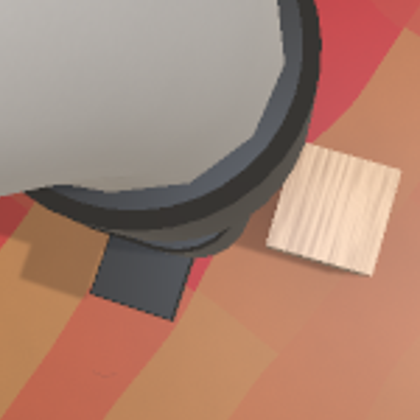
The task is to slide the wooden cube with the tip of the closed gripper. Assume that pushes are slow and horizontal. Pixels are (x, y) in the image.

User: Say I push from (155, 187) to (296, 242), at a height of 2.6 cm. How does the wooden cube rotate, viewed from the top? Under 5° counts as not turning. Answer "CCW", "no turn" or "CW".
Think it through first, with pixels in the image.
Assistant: In the image, it goes mostly right.
The center of mass is at (331, 211).
The push's line passes below the center of mass.
Pushing right, below the center of mass, turns it counterclockwise.
Answer: CCW
